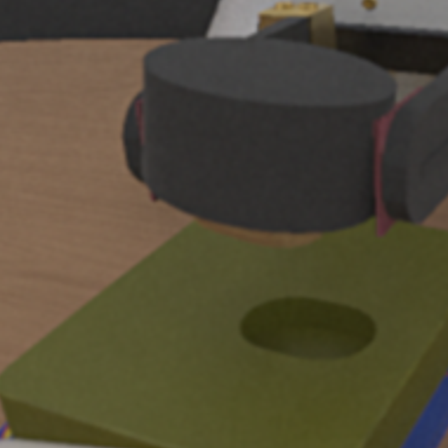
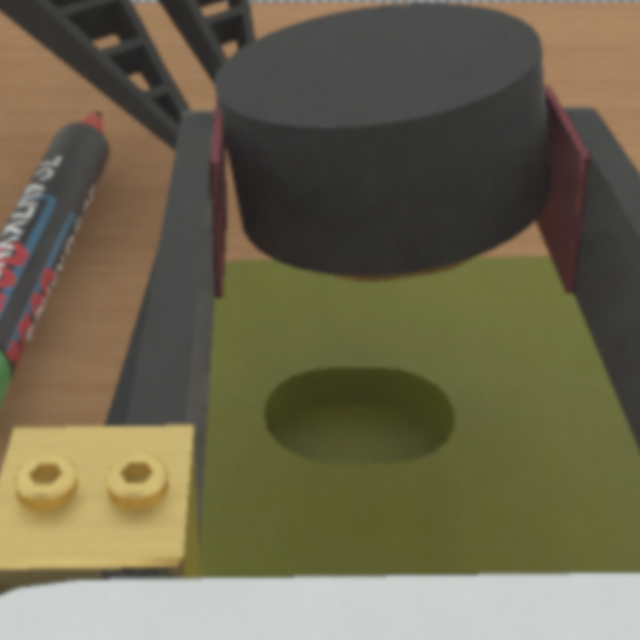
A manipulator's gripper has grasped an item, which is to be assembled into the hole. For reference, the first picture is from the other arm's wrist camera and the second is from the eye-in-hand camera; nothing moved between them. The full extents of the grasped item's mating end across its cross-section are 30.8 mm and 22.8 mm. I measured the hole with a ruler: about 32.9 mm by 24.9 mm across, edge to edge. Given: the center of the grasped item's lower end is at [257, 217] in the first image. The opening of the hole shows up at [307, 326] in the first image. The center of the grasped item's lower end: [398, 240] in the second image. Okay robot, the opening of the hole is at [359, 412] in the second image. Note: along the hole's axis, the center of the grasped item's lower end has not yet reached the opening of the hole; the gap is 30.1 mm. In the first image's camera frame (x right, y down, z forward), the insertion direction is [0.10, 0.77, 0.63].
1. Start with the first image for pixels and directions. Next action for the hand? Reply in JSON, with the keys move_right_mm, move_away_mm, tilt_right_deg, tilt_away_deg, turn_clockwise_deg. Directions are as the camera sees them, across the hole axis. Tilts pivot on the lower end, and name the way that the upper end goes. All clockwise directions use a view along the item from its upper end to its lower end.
{"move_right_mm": 9.1, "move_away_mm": 3.0, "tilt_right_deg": -8, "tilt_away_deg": 3, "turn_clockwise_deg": 0}
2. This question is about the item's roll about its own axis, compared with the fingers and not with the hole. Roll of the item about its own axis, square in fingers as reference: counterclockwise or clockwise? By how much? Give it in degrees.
counterclockwise, 0.1°
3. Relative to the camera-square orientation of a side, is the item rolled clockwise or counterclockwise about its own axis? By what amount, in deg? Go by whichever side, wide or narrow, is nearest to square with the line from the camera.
clockwise, 26.9°
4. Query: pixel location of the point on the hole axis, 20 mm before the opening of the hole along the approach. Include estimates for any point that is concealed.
[302, 250]
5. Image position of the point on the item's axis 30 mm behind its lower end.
[267, 84]
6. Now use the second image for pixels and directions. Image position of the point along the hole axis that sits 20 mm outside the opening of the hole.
[362, 315]
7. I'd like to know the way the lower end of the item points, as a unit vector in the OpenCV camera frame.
[0.15, 0.89, 0.43]
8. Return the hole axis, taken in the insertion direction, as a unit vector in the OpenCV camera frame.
[0.01, 0.92, 0.40]
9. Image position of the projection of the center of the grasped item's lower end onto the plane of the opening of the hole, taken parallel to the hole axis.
[392, 386]
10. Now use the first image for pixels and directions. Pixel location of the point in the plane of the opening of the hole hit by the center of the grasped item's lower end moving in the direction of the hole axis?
[268, 336]
